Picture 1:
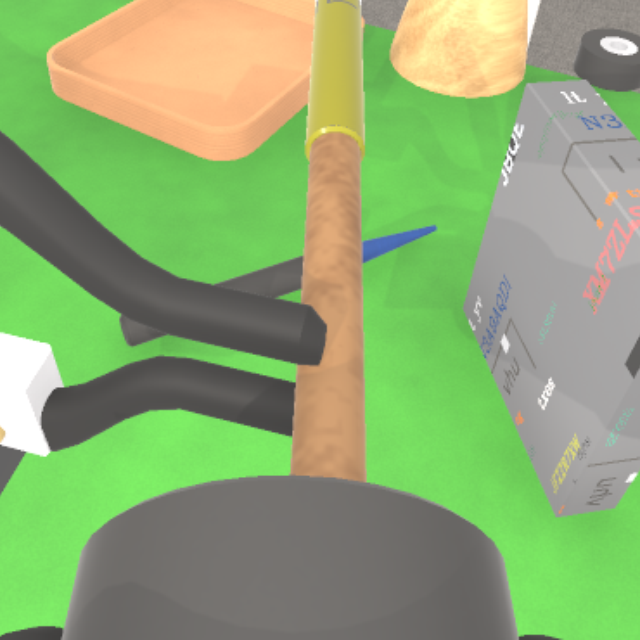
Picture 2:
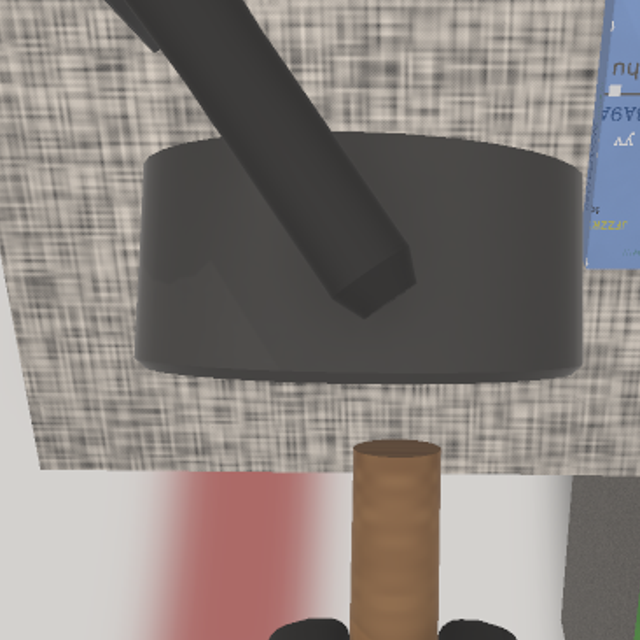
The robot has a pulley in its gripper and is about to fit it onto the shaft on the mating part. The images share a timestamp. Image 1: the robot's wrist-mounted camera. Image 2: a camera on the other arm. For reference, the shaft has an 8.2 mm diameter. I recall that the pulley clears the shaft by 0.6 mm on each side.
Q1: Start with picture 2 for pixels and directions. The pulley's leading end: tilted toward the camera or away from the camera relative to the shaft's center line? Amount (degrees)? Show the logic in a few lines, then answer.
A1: If it were straight, the pulley would be seen about 84° from end-on
It's seen about 86° from end-on
Its back end leans 86 - 84 = 2° away from the camera, so its leading end points toward the camera
Answer: toward, 2°
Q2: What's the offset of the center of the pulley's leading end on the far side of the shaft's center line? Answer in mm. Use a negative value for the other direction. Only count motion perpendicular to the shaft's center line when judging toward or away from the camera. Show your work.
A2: Picture 2: leading end at x=362, y=365, shaft at x=397, y=447
Picture 1: leading end at x=292, y=577, shaft at x=327, y=514
Let g be the gap along the axis, d the offset away from picture 2's camera, and s the offset to the right in picture 2
s ≈ -3.3 mm
In picture 2 it looks 7.1 mm out along the axis: 0.98 g + 0.2 d = 7.1
In picture 1 it looks -3.1 mm across the axis (right is positive): 1.0 d - 0.01 s = -3.1
Solving: g = 7.9 mm, d = -3.1 mm
Answer: -3.1
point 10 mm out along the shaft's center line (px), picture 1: x=325, y=617
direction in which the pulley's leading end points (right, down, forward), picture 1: [0.01, -0.68, 0.74]
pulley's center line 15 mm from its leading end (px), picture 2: x=366, y=200
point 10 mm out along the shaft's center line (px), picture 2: x=399, y=340
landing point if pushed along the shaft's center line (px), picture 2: x=360, y=454
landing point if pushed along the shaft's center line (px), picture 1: x=296, y=497
